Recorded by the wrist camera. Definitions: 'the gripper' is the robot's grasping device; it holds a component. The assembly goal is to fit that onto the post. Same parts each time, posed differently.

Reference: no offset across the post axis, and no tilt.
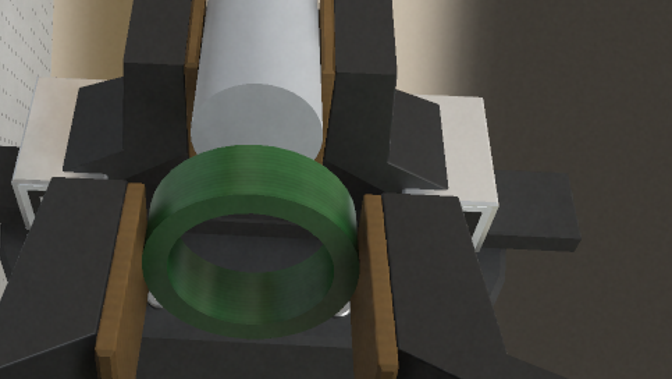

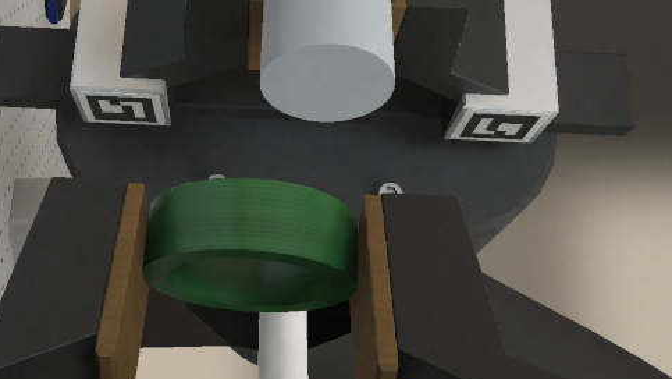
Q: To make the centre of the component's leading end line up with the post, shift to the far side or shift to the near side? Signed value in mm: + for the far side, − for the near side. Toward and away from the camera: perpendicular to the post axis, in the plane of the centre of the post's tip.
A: +1
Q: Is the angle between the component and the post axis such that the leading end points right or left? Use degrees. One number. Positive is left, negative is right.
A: -1.2
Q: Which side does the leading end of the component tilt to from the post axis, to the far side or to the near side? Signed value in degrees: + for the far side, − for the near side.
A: -6.4
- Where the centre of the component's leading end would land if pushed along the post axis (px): [259, 80]

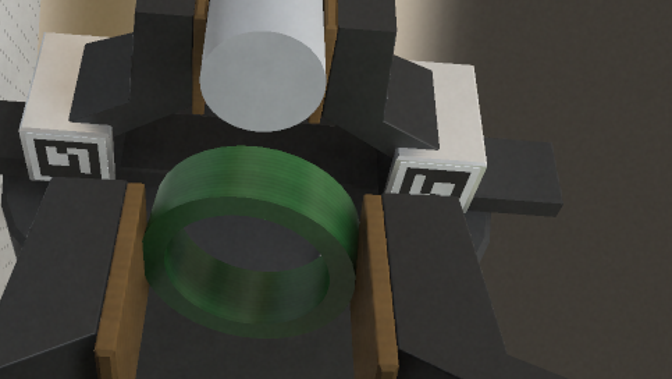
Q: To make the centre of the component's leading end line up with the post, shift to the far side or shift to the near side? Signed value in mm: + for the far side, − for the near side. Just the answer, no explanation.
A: -2
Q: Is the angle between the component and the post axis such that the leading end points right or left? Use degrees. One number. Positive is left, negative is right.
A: -6.5
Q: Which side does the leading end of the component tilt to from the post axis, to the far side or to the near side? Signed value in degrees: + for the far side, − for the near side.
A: -1.7
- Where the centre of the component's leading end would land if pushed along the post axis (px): [261, 93]

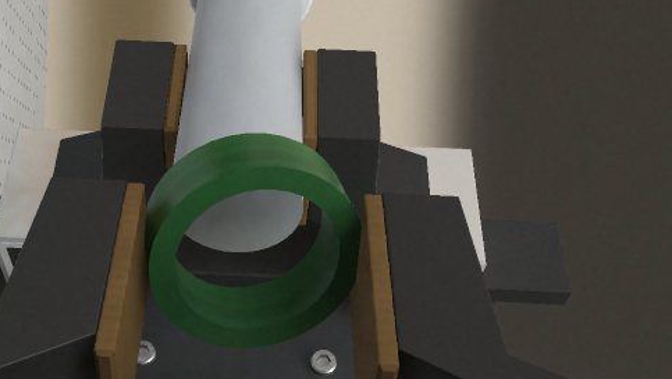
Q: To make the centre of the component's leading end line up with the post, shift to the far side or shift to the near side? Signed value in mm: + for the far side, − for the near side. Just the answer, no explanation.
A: +5
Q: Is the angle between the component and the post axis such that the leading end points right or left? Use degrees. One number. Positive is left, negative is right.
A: +11.7
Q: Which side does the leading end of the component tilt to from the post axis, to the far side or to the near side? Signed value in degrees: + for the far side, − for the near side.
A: +13.8
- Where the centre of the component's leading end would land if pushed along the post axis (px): [247, 180]

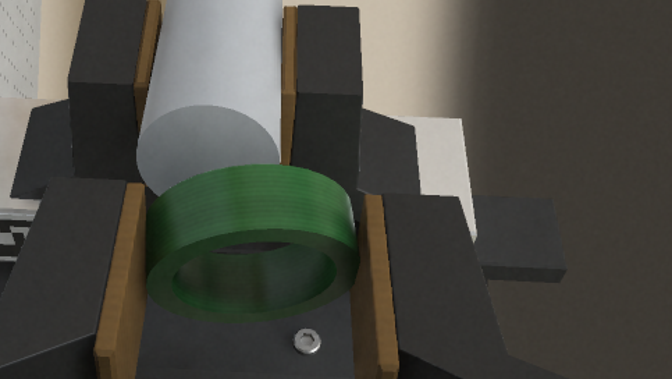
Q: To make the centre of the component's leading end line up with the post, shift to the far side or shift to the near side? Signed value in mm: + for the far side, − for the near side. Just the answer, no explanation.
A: -3
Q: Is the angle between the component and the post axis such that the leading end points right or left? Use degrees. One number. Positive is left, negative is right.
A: +8.3
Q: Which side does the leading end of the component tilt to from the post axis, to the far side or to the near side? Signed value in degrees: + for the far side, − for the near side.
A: -15.9
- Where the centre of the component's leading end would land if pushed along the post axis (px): [249, 184]
